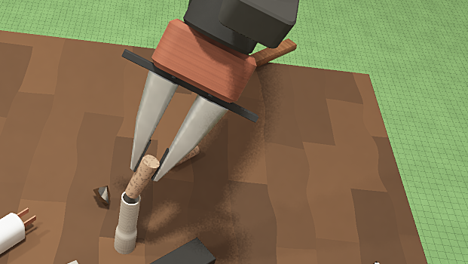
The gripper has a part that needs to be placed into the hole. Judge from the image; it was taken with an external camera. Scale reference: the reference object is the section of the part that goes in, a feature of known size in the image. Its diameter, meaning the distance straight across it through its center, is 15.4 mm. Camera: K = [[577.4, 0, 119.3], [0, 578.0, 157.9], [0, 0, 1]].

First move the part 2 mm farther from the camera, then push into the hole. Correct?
Not yet. Tilt the part's top 18 degrees left and 7 degrees closer to the camera, pivoting on its lower end. Then make that move, and push it straight in.
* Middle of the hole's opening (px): (131, 197)
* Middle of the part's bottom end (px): (131, 193)
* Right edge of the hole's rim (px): (139, 198)
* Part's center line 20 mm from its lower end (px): (140, 178)
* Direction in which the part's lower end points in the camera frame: [-0.38, 0.69, 0.62]
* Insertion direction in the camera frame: [-0.07, 0.67, 0.73]
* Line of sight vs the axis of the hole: 39 degrees
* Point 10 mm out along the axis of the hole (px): (132, 190)
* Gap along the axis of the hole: 9 mm
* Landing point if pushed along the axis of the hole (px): (130, 198)
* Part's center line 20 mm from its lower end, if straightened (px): (133, 179)
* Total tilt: 19 degrees
